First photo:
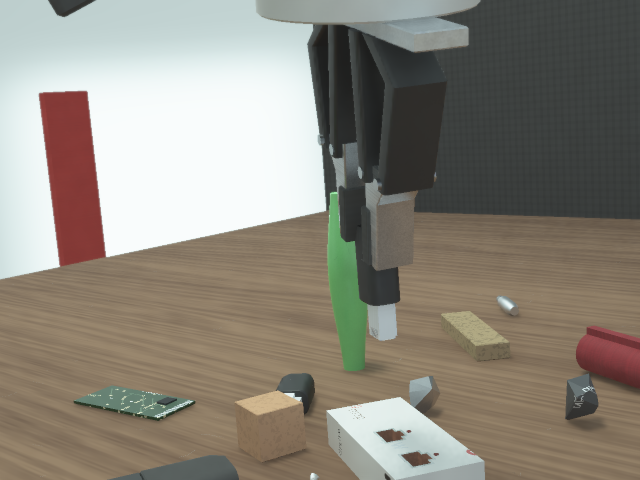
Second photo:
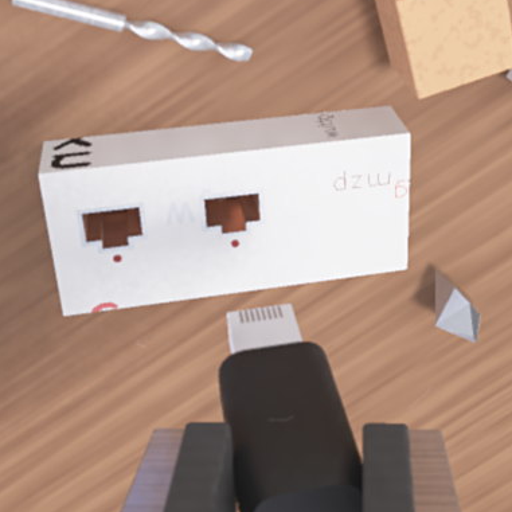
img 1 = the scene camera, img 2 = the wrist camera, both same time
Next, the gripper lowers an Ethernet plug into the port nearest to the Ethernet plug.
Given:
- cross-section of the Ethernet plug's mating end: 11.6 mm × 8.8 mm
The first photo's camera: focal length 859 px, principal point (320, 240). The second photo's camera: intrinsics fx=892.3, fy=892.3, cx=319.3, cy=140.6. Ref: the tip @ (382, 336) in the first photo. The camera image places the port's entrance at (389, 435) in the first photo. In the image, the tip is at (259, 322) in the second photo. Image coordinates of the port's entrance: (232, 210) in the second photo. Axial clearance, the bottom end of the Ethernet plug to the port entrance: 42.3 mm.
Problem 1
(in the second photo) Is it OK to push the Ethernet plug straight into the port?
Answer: Yes. It's lined up and straight, so guide it straight in.
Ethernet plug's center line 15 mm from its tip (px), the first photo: (379, 300)
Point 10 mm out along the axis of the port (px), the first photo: (388, 412)
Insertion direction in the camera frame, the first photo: [0.07, 0.99, 0.15]
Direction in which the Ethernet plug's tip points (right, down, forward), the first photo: [0.08, 0.98, 0.15]
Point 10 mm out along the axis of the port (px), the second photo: (238, 233)
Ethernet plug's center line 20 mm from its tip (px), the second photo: (278, 395)
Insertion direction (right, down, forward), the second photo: [-0.20, -0.42, 0.88]
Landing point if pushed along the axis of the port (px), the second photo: (232, 208)
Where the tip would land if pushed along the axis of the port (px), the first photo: (388, 435)
